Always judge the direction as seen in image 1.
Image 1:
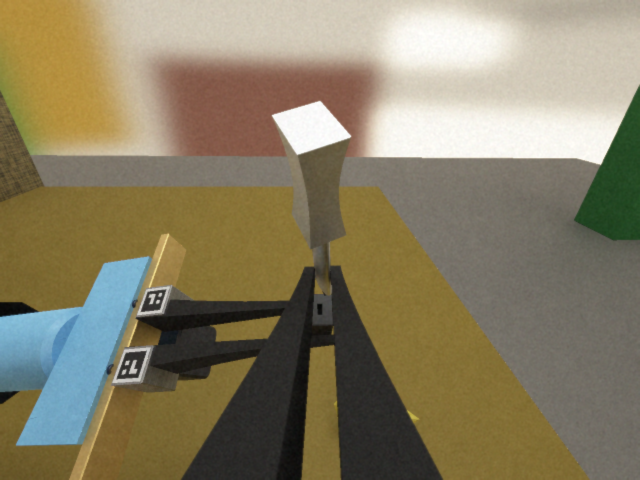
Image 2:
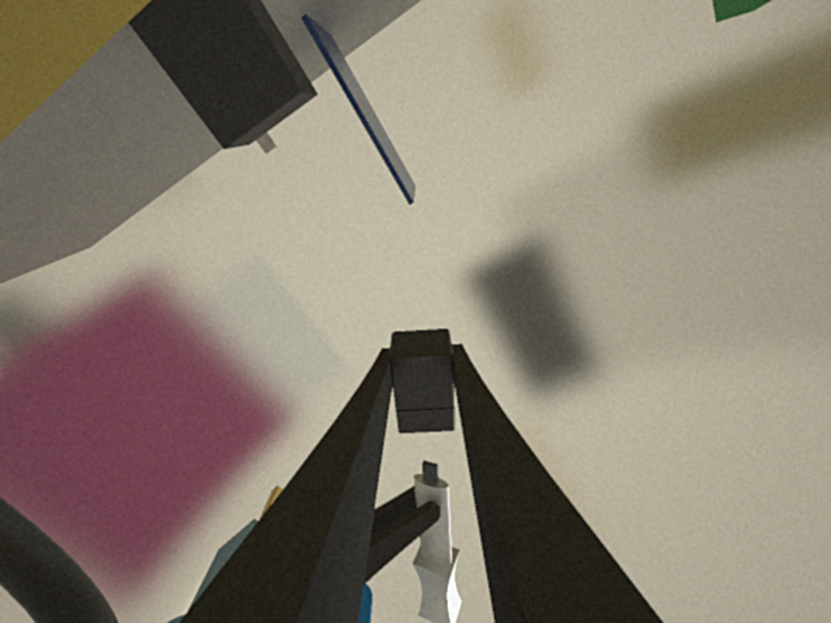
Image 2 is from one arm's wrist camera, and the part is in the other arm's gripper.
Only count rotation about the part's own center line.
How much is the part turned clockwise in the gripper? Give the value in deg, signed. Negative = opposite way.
-23
